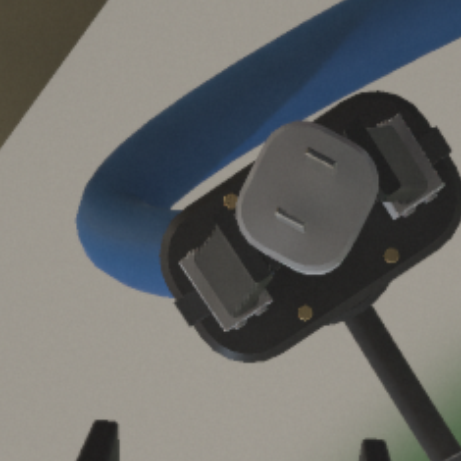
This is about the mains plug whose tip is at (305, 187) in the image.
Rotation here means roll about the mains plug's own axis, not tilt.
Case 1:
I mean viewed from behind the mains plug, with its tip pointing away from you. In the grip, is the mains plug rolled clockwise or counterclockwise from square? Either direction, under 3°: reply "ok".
Clockwise
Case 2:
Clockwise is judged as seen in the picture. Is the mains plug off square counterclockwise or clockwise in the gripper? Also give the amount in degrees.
Counterclockwise, 29°
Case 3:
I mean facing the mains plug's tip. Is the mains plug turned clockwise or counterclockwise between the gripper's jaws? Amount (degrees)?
Counterclockwise, 29°
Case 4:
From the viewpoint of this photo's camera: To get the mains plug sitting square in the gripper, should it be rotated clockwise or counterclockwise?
Clockwise
